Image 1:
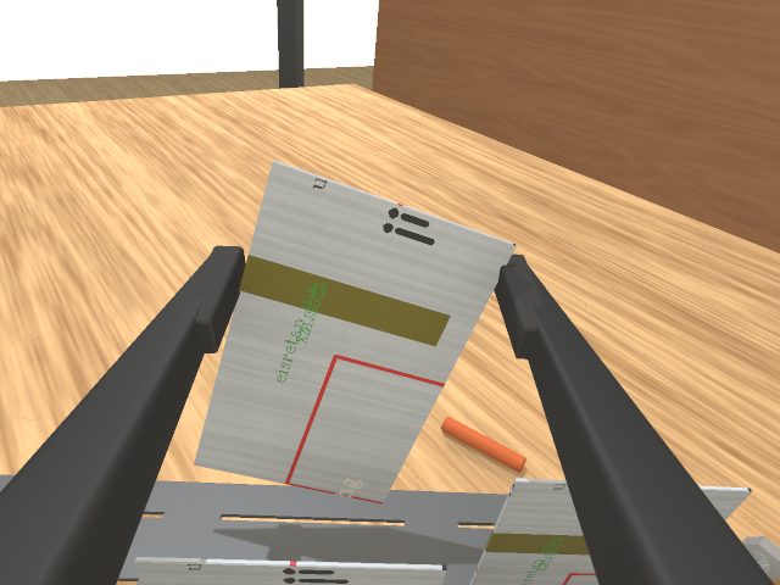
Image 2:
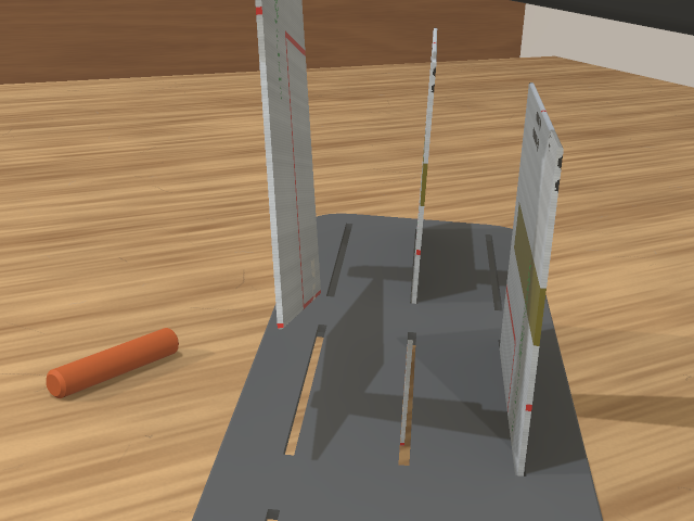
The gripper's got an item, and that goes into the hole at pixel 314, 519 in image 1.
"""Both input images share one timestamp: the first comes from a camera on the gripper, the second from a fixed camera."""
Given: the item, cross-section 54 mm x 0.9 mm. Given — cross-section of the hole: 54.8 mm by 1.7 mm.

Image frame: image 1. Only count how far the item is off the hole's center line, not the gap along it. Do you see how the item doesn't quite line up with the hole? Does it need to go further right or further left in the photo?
It needs to go further right.
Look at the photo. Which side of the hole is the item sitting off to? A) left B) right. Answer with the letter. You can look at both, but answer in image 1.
A
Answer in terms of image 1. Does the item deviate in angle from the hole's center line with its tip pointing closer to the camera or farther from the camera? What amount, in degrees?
closer, 6.4 degrees
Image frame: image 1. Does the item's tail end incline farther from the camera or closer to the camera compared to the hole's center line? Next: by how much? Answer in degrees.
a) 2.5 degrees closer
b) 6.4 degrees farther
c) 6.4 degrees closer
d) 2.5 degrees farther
b
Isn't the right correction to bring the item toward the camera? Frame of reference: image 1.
Yes
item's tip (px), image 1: (292, 484)
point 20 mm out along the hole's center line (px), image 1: (315, 480)
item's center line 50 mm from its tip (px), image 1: (347, 342)
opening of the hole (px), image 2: (307, 381)
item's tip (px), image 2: (302, 309)
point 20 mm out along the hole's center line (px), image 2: (313, 275)
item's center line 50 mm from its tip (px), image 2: (282, 9)
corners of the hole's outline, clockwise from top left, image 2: (318, 325), (326, 326), (294, 453), (283, 452)
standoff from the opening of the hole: 16.2 mm
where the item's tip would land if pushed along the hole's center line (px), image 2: (297, 396)
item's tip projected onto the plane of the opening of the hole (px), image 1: (292, 516)
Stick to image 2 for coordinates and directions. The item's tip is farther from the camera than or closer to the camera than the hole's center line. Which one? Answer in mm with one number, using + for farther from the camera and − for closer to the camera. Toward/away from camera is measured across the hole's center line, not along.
-6.4
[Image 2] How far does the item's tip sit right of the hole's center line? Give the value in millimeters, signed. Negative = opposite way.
-1.6
